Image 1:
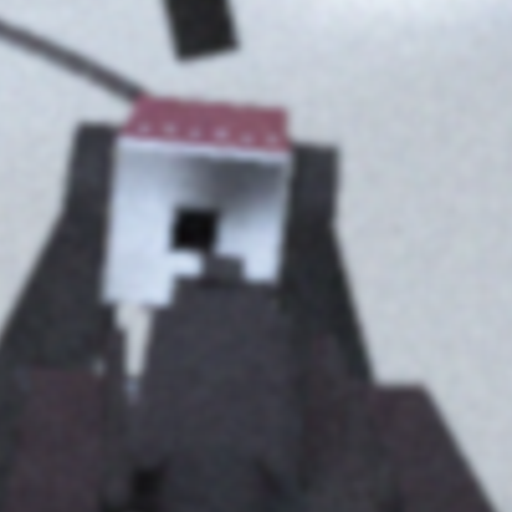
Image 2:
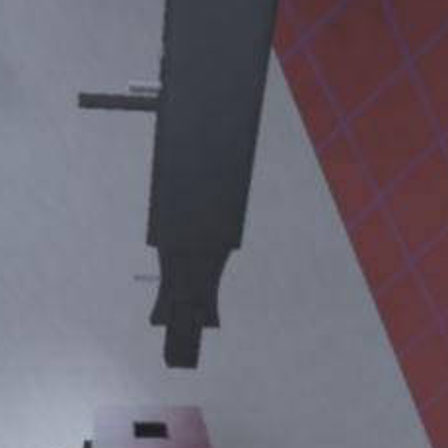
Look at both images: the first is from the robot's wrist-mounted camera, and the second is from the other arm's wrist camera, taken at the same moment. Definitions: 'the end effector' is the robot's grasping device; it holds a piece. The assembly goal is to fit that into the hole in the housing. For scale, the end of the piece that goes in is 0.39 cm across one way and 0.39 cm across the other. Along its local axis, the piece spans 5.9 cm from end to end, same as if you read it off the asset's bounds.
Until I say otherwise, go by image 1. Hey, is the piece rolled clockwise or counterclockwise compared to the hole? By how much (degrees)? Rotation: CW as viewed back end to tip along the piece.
Hard to tell from this view: somewhere between 8° clockwise and 23° counterclockwise. A closer look or another angle would help.
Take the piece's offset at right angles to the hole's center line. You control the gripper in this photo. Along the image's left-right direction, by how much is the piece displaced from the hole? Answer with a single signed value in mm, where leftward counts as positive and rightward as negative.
-3.1 mm
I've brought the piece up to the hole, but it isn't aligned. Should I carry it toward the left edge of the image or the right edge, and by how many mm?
The left edge, 3.1 mm
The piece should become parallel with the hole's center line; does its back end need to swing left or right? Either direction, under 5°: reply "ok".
ok
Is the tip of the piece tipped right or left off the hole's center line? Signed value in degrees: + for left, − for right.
1
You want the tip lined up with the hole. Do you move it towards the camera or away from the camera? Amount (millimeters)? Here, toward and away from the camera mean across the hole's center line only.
towards, 0.7 mm
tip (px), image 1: [222, 274]
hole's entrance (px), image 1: [194, 231]
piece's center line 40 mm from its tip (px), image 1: [214, 451]
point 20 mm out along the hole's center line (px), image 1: [181, 296]
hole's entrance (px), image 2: [150, 429]
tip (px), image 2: [179, 363]
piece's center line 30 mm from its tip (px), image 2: [210, 93]
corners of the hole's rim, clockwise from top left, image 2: [133, 422], [165, 422], [168, 438], [135, 437]
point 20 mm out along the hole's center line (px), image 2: [161, 284]
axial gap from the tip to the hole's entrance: 10.3 mm
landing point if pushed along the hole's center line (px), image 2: [173, 433]
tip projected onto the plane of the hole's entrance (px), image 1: [226, 243]
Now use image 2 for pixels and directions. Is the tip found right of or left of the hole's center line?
right
